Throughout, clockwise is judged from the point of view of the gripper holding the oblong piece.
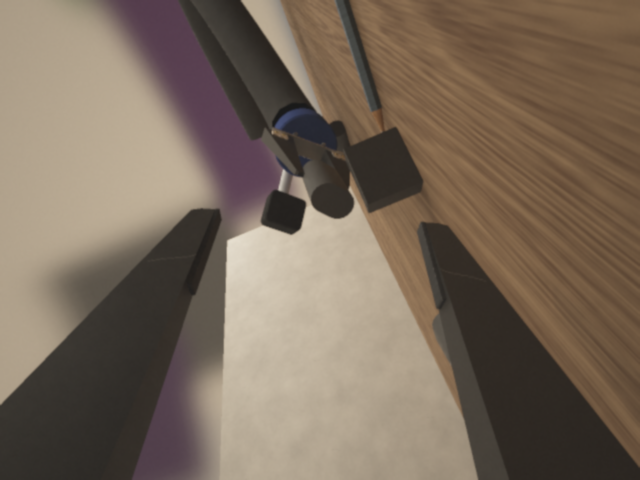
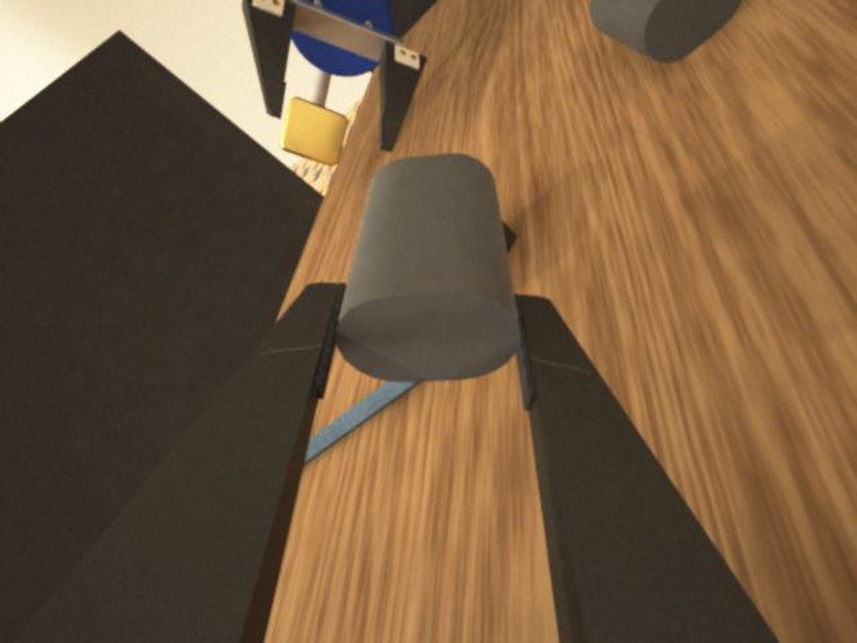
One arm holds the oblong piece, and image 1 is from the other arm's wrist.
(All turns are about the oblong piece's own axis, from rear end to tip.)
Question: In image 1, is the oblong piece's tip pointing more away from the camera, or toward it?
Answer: toward
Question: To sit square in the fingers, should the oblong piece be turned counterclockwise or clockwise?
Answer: clockwise
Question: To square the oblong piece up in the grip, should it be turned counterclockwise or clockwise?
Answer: clockwise
